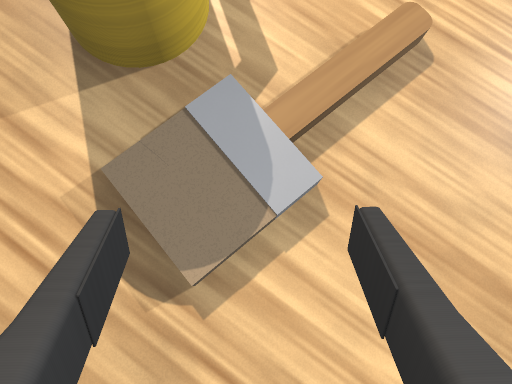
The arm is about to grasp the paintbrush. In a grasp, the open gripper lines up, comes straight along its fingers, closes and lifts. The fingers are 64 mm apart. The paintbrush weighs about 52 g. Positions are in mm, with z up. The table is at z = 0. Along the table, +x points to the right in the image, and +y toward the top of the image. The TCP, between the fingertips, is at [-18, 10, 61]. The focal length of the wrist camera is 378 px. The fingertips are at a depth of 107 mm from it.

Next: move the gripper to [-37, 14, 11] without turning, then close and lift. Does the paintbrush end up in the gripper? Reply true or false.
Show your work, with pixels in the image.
Open fingertips: [113, 237] and [269, 235]
Their height above the table: 11 mm
Way in: clear.
The fingers overlap it by 9 mm from their tips.
They meet a corner or a slope.
That's too steep for friction to hold.
Answer: false

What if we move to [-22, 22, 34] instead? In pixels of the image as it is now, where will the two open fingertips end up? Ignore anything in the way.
[136, 209] and [314, 207]

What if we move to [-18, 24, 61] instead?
[129, 185] and [348, 183]

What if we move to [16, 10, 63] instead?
[244, 230] and [468, 227]

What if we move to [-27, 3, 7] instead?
[138, 267] and [292, 264]

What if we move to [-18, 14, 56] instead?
[131, 222] and [345, 219]

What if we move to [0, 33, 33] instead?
[201, 179] and [372, 178]

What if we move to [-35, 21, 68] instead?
[54, 189] and [293, 187]

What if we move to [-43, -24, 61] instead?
[13, 363] and [261, 356]
